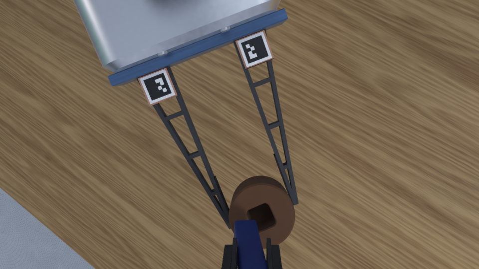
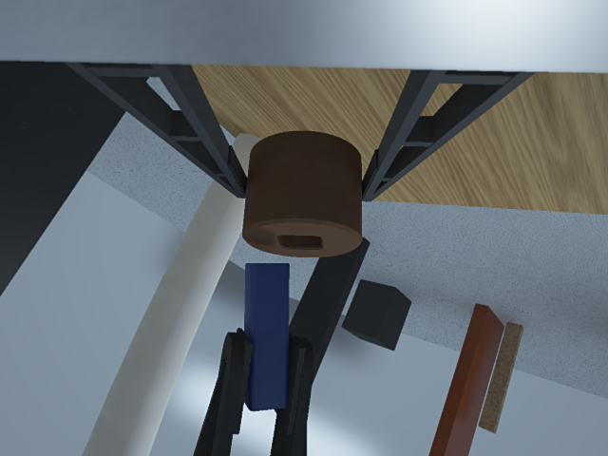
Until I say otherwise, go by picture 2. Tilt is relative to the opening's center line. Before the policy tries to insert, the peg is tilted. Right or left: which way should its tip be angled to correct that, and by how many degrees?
Right, 3 degrees

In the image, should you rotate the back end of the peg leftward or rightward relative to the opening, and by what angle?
Leftward, 3°

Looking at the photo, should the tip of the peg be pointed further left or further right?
It should be pointed further right.

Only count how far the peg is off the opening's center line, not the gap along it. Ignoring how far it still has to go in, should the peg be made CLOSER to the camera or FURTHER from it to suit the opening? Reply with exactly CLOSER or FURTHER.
CLOSER

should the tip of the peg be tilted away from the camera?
yes

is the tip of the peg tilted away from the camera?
no

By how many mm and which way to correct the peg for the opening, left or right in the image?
9.8 mm right
